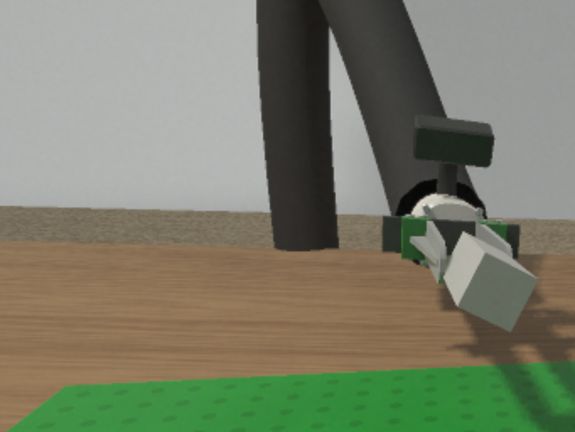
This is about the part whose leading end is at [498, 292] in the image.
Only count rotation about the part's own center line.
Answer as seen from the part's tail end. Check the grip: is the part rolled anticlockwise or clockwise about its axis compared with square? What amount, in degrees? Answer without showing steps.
24.0° anticlockwise
